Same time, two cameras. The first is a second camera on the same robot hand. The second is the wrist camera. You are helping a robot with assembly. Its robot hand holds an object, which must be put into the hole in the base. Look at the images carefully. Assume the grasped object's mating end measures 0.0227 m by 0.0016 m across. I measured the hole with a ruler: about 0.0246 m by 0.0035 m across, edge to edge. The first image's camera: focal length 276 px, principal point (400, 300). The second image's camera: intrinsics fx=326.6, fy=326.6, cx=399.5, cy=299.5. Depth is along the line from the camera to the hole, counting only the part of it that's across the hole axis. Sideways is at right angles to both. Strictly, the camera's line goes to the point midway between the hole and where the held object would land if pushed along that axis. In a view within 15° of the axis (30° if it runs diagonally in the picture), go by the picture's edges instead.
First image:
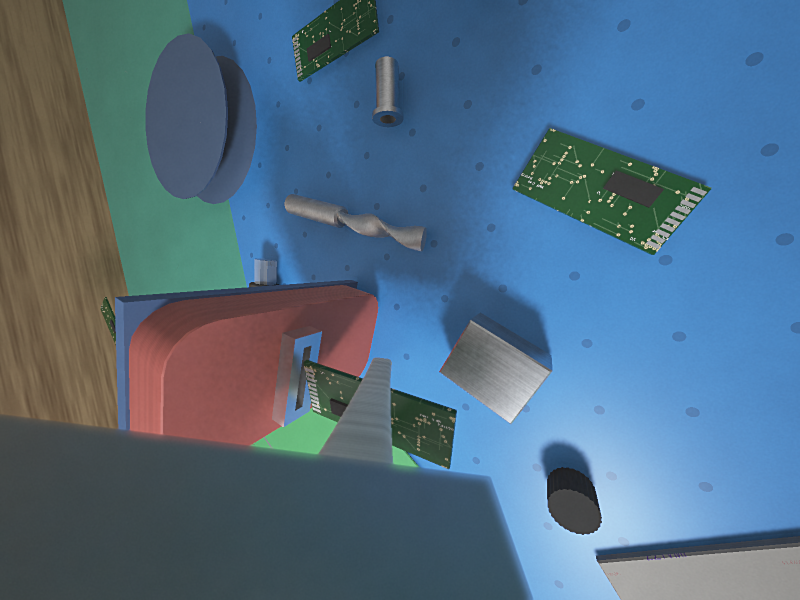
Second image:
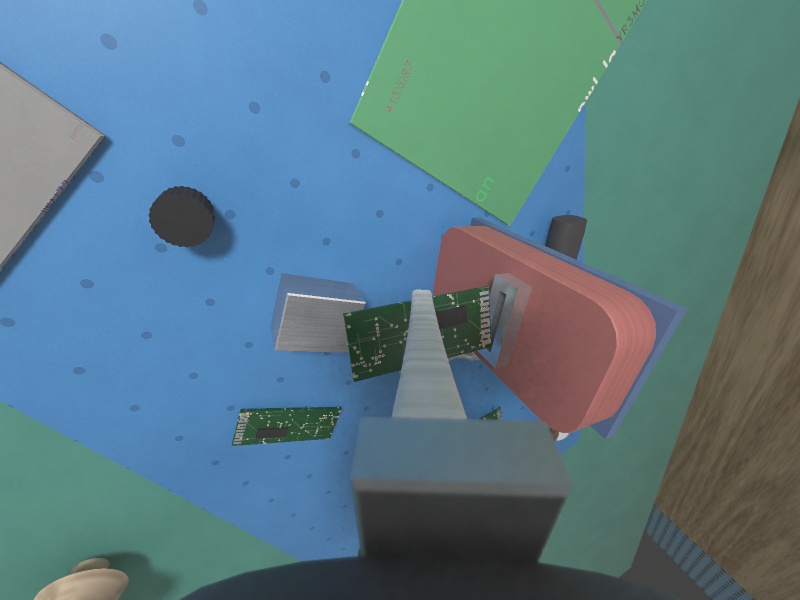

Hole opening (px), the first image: (303, 378)
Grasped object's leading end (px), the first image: (309, 386)
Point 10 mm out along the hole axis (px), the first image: (324, 390)
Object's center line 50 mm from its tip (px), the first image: (448, 439)
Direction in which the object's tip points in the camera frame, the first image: [-0.91, -0.18, 0.38]
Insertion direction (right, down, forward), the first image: [-0.86, -0.29, 0.42]
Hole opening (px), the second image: (495, 322)
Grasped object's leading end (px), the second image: (489, 316)
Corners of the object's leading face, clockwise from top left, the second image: (486, 285), (489, 286), (491, 346), (489, 345)
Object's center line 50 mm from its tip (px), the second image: (352, 347)
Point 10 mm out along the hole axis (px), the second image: (472, 326)
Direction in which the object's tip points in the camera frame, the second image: [0.94, -0.18, 0.29]
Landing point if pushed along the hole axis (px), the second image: (495, 315)
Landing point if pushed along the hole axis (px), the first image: (304, 383)
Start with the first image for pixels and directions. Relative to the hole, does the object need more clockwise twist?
Yes.
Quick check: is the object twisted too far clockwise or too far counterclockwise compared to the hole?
counterclockwise
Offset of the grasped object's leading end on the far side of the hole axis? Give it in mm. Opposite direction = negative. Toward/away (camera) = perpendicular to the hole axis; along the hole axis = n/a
2.1
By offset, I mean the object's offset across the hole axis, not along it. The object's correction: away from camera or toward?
Toward the camera.
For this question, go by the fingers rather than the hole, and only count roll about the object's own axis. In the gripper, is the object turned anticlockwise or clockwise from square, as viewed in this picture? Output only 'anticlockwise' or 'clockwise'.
anticlockwise
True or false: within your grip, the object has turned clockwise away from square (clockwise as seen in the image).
False
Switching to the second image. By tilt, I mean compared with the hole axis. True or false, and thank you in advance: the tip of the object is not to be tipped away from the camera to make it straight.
False
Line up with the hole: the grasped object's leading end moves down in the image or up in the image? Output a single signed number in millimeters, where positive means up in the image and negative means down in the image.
-2.4
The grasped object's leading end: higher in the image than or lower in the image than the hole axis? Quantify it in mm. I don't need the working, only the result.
Higher, 2.4 mm
